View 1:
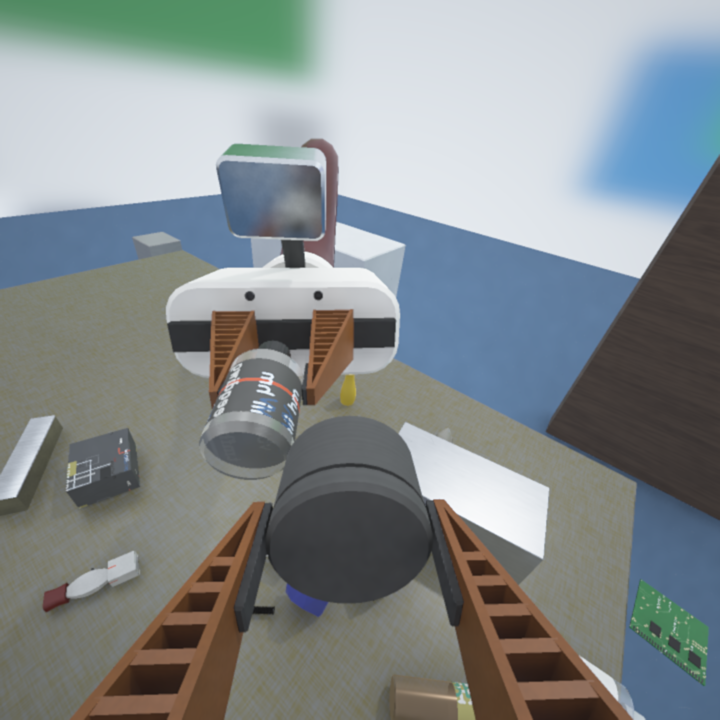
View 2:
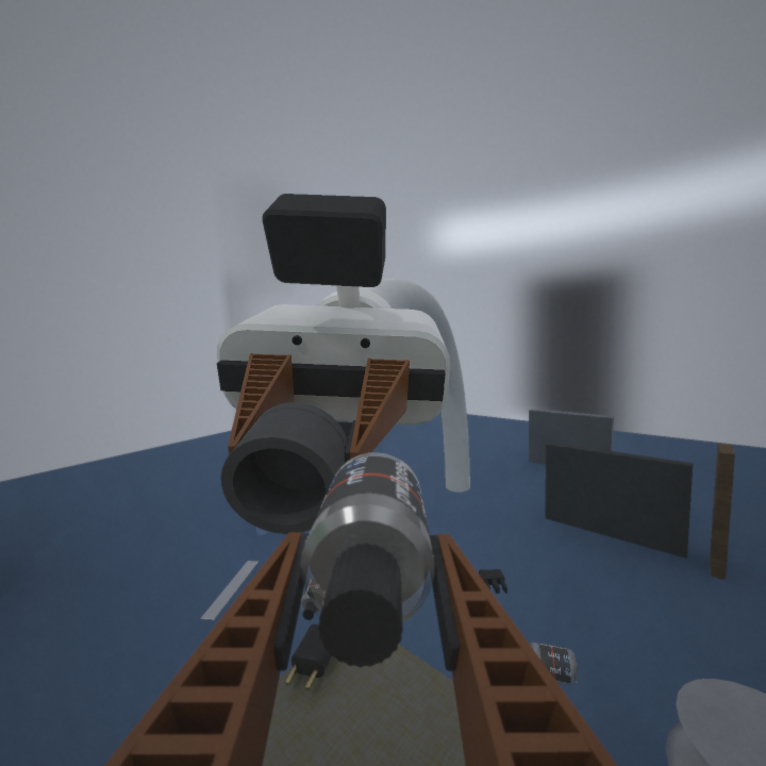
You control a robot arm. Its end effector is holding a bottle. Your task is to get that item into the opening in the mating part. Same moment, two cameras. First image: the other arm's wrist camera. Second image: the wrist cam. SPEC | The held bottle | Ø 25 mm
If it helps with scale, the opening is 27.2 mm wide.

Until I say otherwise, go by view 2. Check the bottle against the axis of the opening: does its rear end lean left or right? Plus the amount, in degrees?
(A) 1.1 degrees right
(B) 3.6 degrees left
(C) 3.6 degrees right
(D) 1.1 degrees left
B
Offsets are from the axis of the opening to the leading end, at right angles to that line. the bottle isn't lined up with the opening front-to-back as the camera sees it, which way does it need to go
back, away from the camera
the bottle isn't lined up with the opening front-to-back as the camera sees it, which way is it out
forward, toward the camera
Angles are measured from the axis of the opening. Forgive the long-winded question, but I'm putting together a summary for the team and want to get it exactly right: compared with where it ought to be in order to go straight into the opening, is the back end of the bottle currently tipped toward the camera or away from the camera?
Toward
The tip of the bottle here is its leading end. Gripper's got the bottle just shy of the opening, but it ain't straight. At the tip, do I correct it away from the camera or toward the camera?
Toward
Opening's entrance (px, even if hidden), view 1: x=349, y=470
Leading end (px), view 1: x=244, y=457
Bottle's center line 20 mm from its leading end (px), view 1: x=260, y=404
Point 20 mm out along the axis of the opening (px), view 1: x=349, y=428
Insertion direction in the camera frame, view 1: [0.03, 0.38, -0.93]
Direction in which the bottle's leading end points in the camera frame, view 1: [0.03, 0.61, -0.79]
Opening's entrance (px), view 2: x=279, y=488
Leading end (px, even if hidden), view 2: x=375, y=493
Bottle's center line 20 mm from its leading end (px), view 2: x=371, y=531
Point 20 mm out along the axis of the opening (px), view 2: x=252, y=542
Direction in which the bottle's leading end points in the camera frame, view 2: [0.03, -0.11, 0.99]
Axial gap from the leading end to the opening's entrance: 2.9 mm
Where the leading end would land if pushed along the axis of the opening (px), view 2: x=376, y=487
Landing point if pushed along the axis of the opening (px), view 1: x=241, y=464
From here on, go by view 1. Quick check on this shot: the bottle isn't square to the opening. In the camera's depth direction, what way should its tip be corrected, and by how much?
Toward the camera, 14.8°
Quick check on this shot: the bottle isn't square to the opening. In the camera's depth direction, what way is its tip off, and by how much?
Away from the camera, 14.8°
